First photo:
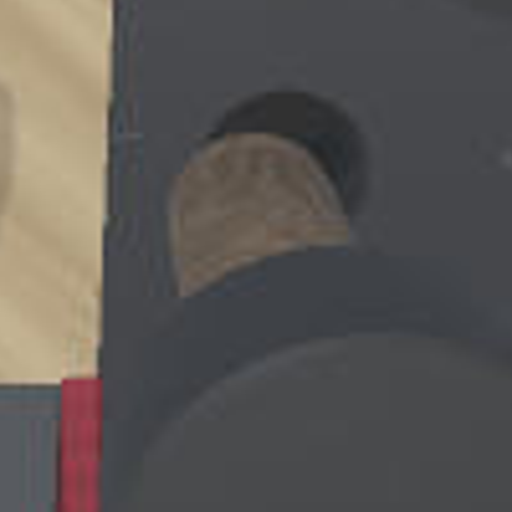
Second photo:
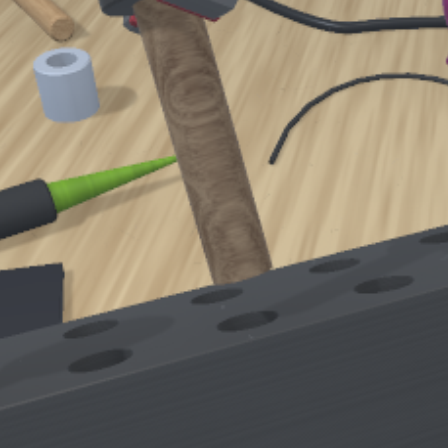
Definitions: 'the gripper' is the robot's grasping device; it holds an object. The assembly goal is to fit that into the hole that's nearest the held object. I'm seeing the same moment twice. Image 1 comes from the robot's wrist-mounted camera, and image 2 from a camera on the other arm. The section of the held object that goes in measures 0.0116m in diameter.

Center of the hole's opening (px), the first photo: (285, 172)
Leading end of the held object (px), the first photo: (252, 214)
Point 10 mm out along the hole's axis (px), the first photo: (292, 212)
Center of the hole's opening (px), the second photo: (247, 320)
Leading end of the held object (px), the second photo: (242, 274)
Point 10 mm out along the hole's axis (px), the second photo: (237, 270)
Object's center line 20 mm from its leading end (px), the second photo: (213, 170)
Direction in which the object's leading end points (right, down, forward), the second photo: [0.26, 0.95, 0.18]
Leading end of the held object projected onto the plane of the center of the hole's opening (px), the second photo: (253, 323)
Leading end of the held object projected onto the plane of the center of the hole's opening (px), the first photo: (247, 176)

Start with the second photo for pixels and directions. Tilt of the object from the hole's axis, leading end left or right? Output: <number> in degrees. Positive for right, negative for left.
4

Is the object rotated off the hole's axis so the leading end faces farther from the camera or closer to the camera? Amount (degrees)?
1° closer

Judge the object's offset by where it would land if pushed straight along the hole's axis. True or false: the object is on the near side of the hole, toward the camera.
True

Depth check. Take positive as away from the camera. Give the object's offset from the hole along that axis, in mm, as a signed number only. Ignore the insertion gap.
-3

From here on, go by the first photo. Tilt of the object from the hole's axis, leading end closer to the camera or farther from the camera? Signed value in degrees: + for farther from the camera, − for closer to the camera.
3

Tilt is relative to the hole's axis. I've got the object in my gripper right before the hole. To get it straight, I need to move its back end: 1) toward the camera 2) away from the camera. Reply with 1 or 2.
2
